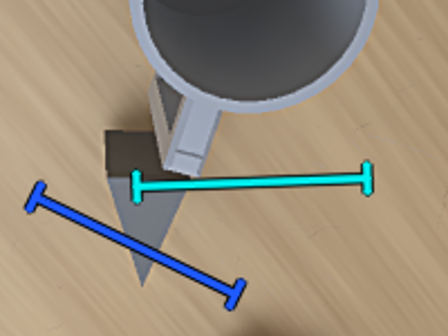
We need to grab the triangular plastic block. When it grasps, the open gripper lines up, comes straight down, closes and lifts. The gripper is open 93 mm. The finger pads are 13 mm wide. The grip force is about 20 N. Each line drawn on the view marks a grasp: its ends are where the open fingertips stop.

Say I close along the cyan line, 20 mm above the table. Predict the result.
A finger hits the triangular plastic block on the way in.
